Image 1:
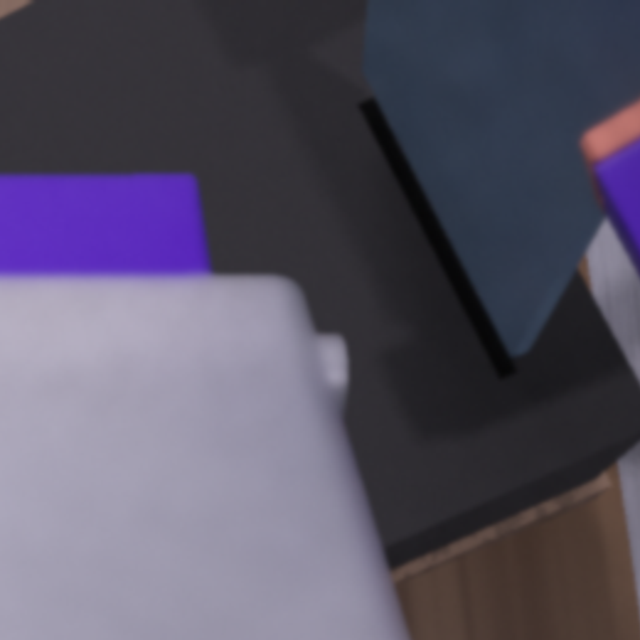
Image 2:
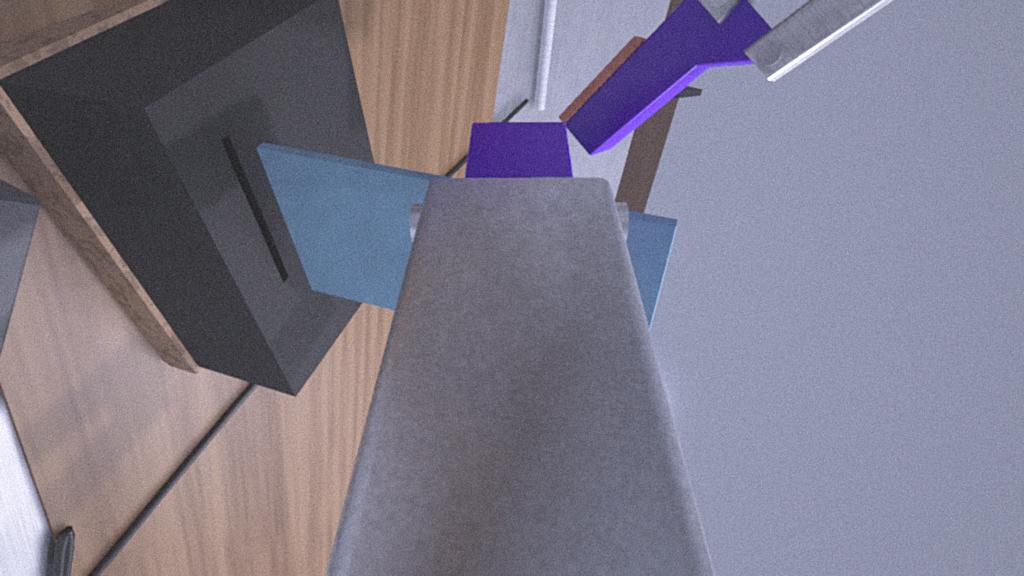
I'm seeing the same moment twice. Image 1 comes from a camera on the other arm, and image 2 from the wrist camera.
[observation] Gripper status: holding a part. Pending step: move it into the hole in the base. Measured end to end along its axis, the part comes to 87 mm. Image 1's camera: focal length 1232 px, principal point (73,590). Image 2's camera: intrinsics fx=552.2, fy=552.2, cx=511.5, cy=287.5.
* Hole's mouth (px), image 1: (435,235)
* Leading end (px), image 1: (443,207)
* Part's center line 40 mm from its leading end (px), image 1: (488,33)
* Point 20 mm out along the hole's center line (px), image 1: (454,167)
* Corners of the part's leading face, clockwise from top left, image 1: (361,71), (377,63), (528,350), (511,358)
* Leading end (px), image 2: (289,224)
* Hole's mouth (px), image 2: (259,216)
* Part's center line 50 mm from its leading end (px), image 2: (486,267)
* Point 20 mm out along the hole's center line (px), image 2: (331,233)
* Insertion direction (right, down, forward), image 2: [-0.95, -0.22, 0.23]
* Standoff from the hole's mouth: 8.6 mm
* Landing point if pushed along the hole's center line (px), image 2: (259,217)
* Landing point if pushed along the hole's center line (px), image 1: (435,234)
